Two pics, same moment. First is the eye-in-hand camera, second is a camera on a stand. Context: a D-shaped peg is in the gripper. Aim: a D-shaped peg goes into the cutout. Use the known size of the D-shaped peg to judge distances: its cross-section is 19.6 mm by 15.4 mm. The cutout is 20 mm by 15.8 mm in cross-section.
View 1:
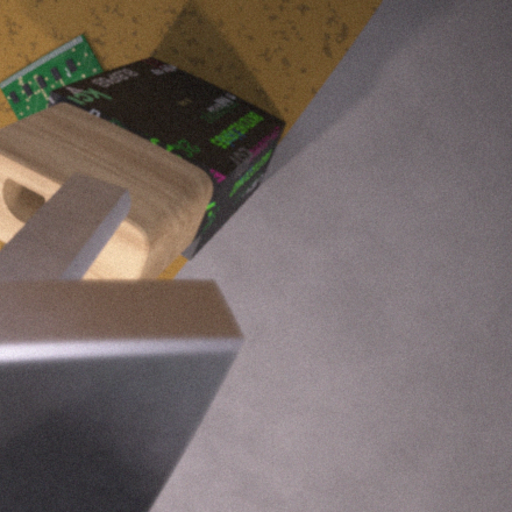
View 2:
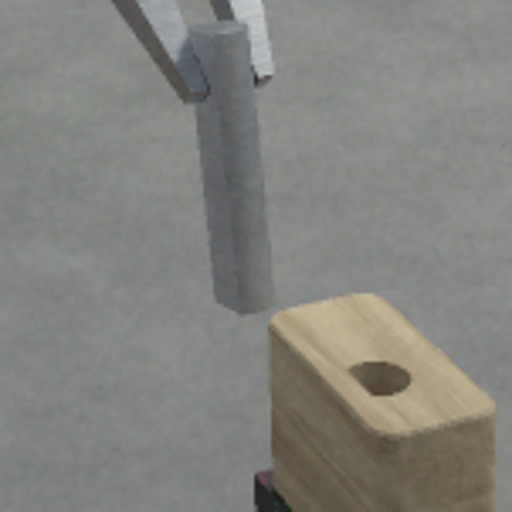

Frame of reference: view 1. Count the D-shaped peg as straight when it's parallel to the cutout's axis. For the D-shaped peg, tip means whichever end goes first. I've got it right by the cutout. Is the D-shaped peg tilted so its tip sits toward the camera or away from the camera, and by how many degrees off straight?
Tip away from the camera, 6°
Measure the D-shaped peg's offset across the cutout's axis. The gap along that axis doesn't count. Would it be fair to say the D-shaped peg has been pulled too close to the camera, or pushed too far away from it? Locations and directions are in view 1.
pulled
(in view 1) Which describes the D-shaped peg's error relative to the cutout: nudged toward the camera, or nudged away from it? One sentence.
It's nudged toward the camera.
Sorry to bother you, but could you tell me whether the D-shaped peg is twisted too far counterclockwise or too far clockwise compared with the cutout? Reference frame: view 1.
Counterclockwise
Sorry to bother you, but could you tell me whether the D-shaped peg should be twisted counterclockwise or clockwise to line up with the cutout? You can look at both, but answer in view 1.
Clockwise
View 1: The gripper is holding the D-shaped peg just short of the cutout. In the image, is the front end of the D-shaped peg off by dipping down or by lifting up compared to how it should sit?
up
